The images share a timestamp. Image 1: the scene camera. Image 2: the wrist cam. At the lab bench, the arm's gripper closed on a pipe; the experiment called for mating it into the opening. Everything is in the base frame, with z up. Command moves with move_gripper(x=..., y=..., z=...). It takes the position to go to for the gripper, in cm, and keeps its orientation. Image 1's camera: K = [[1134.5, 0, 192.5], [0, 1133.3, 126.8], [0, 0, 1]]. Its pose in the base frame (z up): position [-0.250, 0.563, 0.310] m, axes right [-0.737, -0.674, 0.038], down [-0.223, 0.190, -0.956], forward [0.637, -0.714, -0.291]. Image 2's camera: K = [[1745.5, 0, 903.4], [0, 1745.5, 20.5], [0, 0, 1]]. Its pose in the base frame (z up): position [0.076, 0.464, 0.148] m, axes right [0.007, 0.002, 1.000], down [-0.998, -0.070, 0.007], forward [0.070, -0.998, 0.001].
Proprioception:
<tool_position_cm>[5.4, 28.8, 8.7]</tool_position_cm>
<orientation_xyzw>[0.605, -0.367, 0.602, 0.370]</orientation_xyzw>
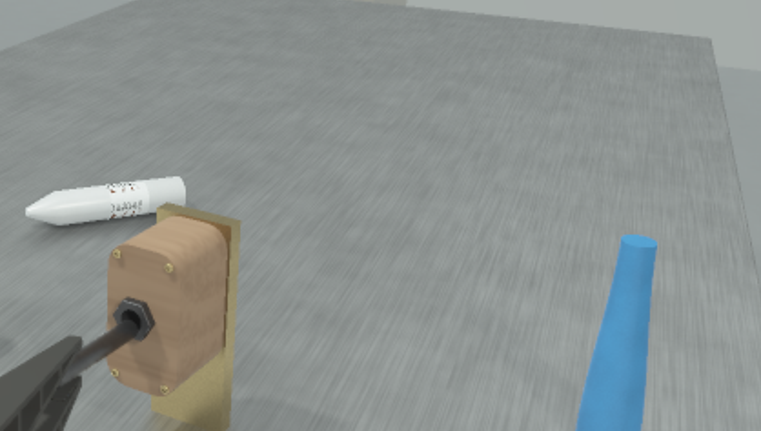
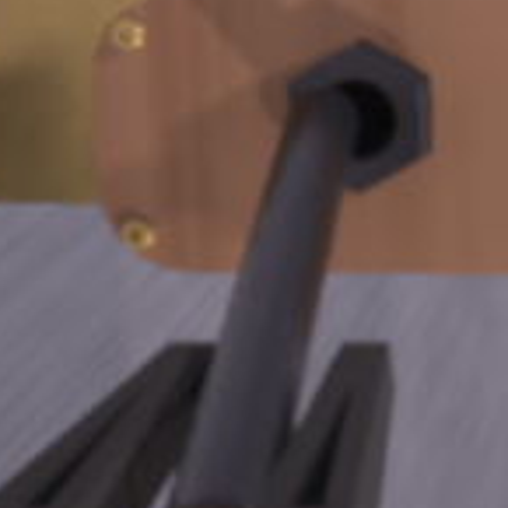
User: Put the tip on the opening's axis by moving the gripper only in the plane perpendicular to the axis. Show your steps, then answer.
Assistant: Now at [5.4, 28.8, 8.7]
Move by [0.0, 0.0, 0.4]
x: 5.4 + 0.0 = 5.4
y: 28.8 + 0.0 = 28.8
z: 8.7 + 0.4 = 9.1
Final answer: move_gripper(x=5.4, y=28.8, z=9.1)
